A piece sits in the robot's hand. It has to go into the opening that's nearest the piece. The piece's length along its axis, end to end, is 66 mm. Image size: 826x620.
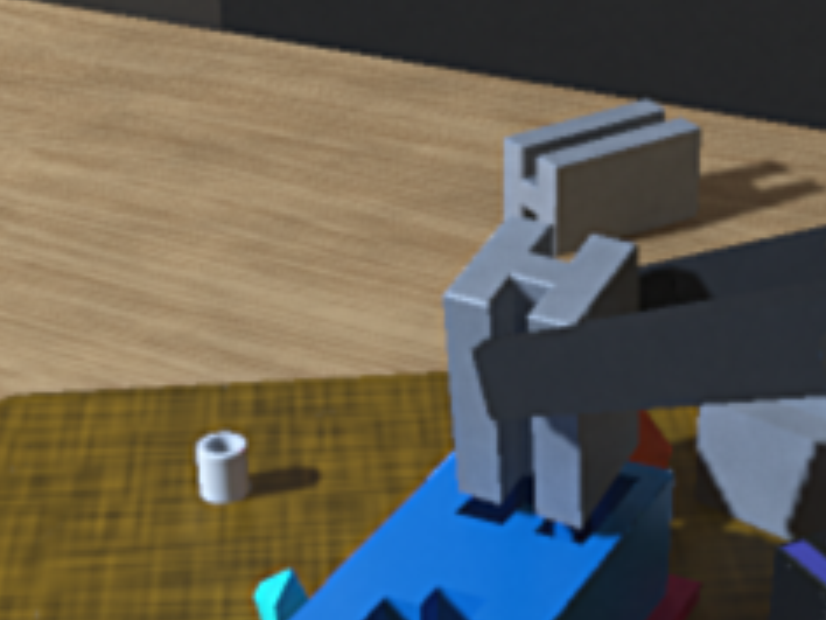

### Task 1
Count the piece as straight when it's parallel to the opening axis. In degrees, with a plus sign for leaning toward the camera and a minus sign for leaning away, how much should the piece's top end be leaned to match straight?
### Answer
-11°
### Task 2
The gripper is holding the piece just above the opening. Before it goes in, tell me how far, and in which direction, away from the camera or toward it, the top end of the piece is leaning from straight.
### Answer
11 degrees, toward the camera
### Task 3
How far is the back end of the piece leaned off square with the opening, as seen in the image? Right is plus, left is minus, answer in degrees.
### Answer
-2°
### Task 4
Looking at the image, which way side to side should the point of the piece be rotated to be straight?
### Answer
Left
